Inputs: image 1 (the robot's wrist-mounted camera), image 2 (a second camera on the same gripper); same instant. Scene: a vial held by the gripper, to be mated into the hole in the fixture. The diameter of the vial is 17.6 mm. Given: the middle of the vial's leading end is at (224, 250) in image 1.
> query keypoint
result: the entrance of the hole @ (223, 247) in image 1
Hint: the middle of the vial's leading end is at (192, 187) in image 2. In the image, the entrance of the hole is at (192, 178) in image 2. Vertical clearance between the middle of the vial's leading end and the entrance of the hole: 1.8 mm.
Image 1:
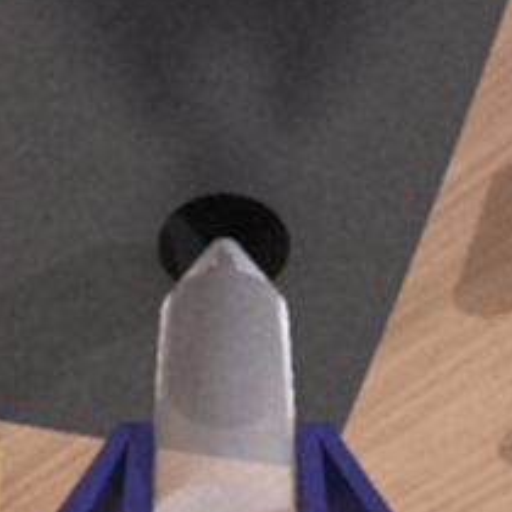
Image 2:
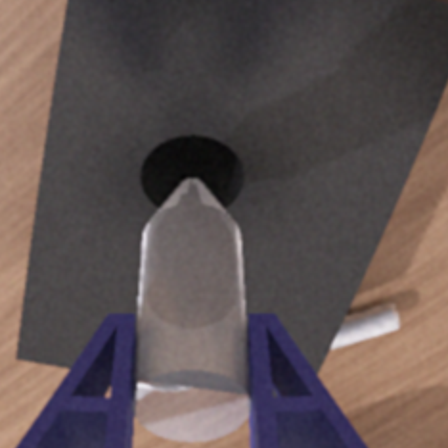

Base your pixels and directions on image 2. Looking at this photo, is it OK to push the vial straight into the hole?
Yes. It's lined up and straight, so slide it straight in.
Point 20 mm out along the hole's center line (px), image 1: (223, 333)
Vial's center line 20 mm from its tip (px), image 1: (224, 337)
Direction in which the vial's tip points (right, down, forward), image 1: [0.00, -0.50, 0.87]
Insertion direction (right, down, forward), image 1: [0.00, -0.50, 0.87]
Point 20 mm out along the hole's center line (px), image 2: (192, 245)
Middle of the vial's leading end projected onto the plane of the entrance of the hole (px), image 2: (192, 181)
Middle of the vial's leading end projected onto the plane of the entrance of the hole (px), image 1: (223, 243)
